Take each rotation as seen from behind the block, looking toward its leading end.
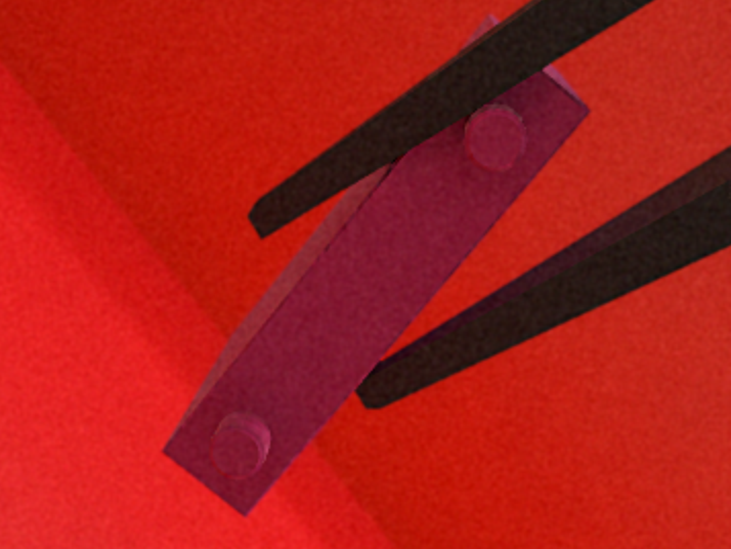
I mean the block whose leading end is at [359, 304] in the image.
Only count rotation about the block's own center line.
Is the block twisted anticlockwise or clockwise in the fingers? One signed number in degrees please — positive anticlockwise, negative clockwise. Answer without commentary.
-19
